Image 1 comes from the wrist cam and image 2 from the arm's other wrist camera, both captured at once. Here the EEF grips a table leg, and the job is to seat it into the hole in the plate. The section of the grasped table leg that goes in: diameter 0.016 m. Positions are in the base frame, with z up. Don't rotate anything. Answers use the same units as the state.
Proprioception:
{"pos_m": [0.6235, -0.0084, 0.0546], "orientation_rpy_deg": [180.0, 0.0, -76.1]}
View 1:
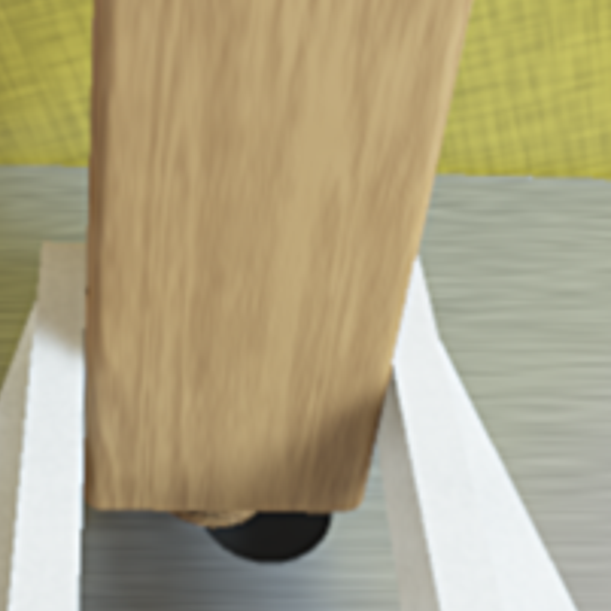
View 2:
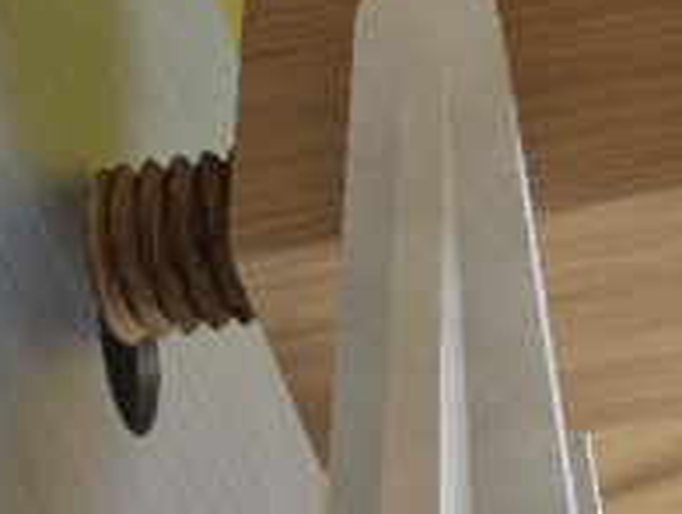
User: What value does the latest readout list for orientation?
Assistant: [180.0, 0.0, -76.1]
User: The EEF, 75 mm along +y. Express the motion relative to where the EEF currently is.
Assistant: [0.0000, 0.0750, 0.0000]
